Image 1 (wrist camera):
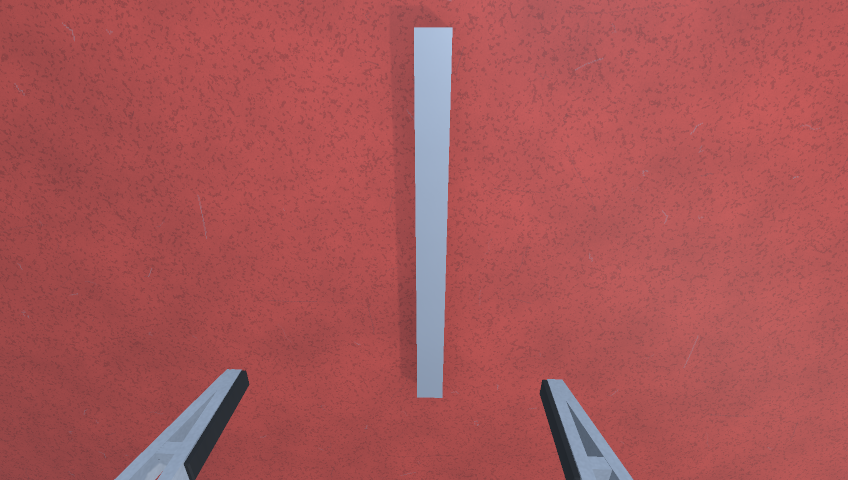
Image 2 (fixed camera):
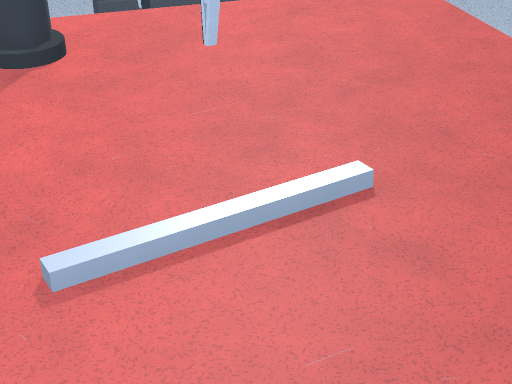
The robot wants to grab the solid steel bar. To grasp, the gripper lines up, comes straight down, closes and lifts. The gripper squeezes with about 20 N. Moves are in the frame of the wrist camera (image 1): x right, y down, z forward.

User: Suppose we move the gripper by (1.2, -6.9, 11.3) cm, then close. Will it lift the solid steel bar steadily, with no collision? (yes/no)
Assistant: no
